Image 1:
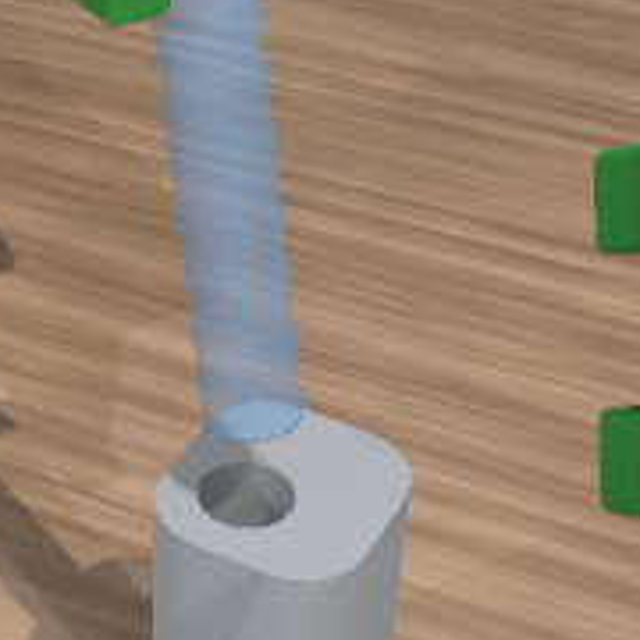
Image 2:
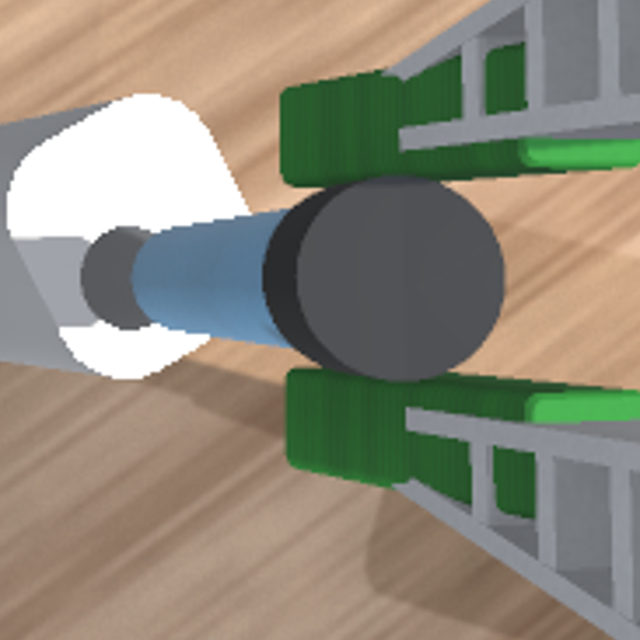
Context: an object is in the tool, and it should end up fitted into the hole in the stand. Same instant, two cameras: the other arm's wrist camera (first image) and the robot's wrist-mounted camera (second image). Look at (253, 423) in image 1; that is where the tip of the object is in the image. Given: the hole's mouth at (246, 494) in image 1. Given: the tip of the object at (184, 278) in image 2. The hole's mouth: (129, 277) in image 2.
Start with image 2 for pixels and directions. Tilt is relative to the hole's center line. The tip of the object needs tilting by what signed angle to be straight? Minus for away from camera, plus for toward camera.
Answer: +16°
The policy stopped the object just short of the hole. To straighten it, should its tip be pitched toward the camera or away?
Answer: Its tip should be pitched toward the camera.
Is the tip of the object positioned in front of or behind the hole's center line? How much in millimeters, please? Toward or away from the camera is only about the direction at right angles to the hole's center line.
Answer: 1.0 mm behind
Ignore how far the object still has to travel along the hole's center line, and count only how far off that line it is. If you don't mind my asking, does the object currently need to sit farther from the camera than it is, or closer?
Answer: closer
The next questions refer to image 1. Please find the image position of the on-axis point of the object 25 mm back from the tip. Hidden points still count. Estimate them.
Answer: (235, 270)
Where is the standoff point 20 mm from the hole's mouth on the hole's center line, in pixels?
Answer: (251, 394)
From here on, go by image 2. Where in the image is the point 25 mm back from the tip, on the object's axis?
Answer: (226, 278)
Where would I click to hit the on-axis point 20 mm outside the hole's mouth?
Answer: (195, 278)
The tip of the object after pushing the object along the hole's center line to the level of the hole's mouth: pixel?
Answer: (136, 277)
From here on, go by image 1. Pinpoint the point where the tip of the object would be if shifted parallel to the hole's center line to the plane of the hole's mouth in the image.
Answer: (249, 498)
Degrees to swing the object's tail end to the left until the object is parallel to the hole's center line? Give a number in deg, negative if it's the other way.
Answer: -9
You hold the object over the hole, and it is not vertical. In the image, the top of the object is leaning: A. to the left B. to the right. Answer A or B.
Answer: A
